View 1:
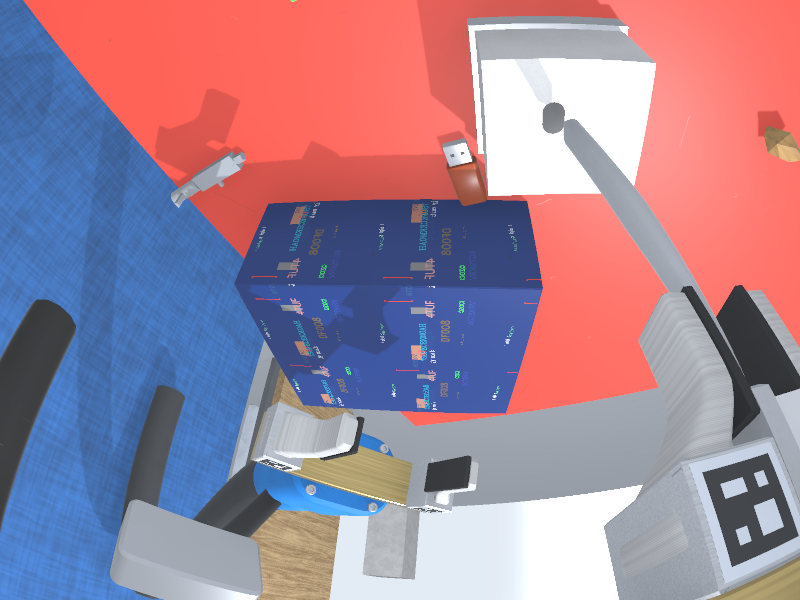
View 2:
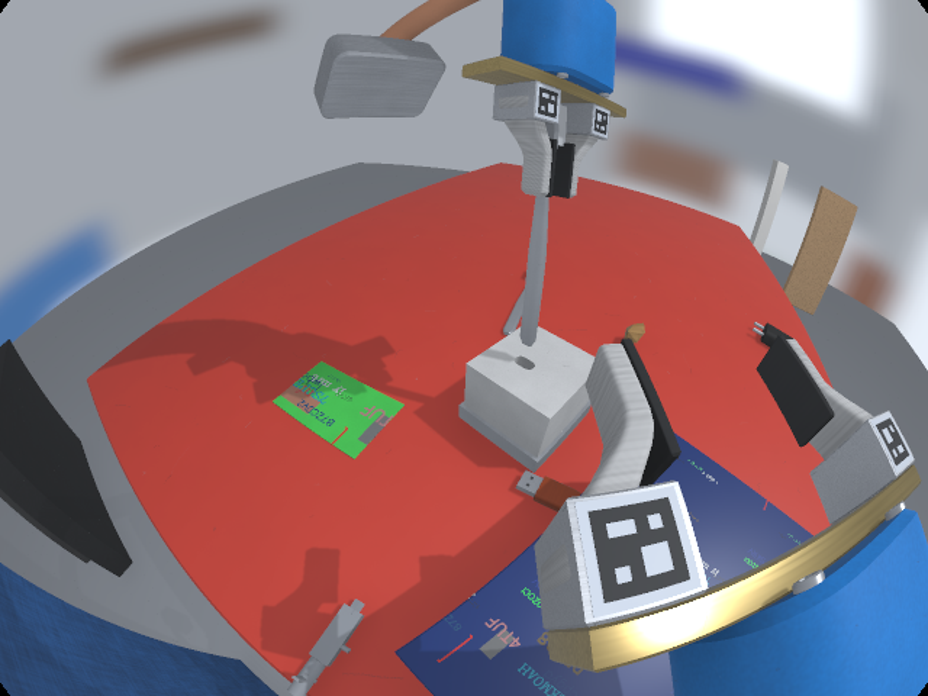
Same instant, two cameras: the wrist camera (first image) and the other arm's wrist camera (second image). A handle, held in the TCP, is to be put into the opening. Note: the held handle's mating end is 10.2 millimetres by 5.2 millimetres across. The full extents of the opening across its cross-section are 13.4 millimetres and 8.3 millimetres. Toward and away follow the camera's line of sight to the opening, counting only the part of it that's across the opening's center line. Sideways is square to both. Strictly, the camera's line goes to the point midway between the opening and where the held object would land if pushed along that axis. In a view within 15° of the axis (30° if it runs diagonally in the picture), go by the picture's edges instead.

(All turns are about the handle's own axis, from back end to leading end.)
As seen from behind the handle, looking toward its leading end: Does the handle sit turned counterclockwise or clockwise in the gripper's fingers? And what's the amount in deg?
Counterclockwise, 8°

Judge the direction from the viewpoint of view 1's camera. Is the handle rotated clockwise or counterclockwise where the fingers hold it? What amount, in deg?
Counterclockwise, 8°
